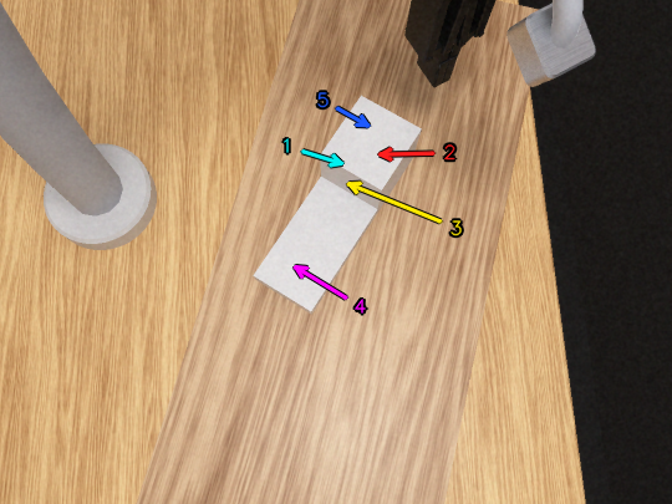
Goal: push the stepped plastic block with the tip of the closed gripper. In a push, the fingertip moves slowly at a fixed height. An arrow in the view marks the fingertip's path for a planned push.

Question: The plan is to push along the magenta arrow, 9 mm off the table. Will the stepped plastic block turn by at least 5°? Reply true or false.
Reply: true
